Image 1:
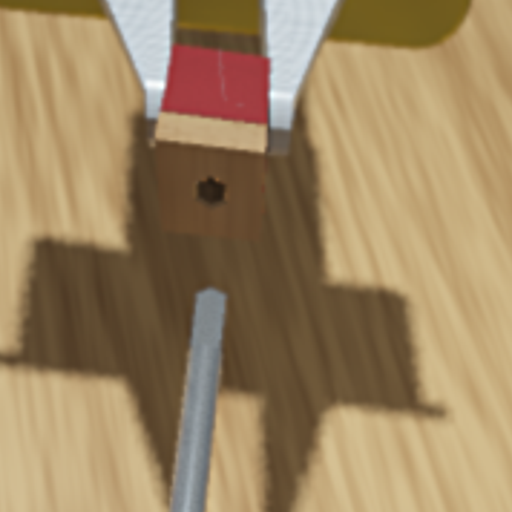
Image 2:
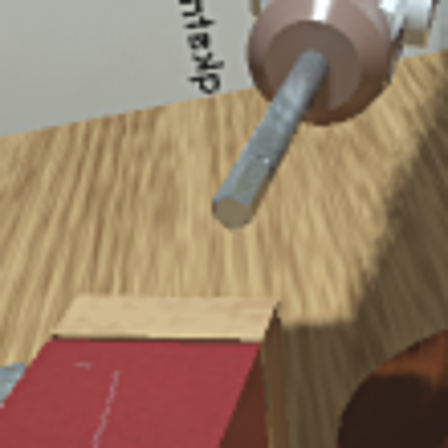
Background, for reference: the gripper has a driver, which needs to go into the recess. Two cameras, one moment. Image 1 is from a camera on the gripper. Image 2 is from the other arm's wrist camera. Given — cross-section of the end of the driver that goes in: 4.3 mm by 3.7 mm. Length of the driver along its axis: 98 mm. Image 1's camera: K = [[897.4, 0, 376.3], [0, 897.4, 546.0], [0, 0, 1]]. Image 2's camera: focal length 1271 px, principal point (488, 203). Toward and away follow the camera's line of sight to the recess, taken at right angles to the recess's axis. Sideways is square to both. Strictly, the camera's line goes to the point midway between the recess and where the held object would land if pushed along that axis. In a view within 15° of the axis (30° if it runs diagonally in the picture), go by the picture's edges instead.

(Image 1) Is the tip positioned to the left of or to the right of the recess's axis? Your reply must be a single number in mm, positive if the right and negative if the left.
+1.9
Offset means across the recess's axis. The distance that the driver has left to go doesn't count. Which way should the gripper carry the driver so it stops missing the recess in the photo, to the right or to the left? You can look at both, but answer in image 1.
It should carry it to the left.
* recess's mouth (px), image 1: (210, 193)
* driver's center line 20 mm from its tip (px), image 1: (198, 415)
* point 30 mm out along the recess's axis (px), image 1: (193, 340)
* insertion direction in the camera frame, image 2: [-0.05, 0.41, -0.91]
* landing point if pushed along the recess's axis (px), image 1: (225, 175)
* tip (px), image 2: (230, 213)
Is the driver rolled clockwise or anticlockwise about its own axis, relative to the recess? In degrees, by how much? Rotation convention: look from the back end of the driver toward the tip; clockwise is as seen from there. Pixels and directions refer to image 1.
anticlockwise, 4°
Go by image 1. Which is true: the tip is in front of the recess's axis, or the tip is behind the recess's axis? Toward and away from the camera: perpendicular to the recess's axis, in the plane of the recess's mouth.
in front
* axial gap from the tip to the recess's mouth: 25.5 mm
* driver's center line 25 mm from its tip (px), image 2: (282, 121)
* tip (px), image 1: (212, 298)
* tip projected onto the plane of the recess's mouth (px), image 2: (156, 348)
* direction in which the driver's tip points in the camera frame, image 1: [-0.01, -0.86, 0.51]
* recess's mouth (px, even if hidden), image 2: (188, 387)
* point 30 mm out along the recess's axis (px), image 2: (265, 226)
